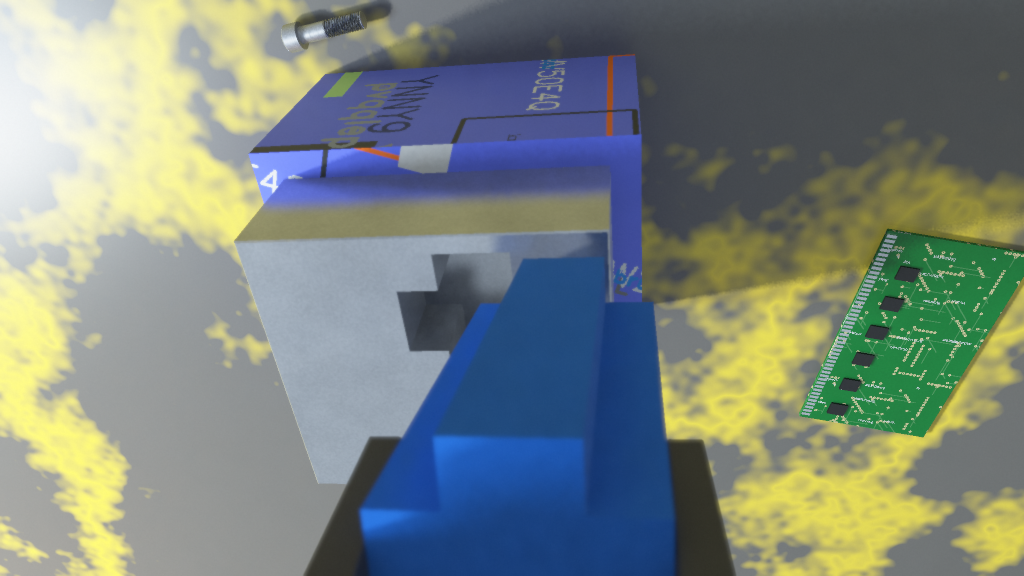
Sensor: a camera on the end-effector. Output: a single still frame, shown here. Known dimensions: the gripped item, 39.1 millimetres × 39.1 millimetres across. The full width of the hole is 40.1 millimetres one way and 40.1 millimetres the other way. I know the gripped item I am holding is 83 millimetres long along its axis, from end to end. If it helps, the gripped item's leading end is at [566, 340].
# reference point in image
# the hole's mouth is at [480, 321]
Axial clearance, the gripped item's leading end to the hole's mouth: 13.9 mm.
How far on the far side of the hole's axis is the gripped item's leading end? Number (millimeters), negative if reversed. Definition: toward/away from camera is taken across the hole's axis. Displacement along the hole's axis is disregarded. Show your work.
Tip at [566, 340], hole at [480, 321]
Gap along the axis ≈ 13.9 mm
Pushed straight in, it lands at [569, 305]
Its miss has a component of 30.6 px towards the camera
Scale that way ≈ 3.24 px/mm
Offset = 30.6 / 3.24 = 9.4 mm
Answer: -9.4

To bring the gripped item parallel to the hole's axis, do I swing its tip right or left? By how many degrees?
left, 4°

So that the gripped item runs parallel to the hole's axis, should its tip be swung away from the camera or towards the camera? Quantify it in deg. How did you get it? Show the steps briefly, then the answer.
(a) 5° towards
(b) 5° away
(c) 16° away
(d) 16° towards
Tip at [566, 340]
50 mm back along its center line: [543, 448]
If it were straight, that would be at [552, 515]
The difference has a component of 55.4 px towards the camera
At about 3.99 px/mm, that's 55.4 / 3.99 = 13.9 mm
Its back end leans asin(13.9 / 50) = 16° that way, so its tip points away from the camera
Answer: d

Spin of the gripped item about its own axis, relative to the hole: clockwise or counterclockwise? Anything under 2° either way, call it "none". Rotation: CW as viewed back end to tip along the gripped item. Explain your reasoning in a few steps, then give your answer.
Across its tip, its midline runs from [483, 340] to [653, 339]
Matched to the hole, that would run from [483, 340] to [653, 339]
So it's rolled about 0°
Answer: none
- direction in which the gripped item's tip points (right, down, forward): [0.15, -0.30, 0.94]
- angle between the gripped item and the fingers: 16°
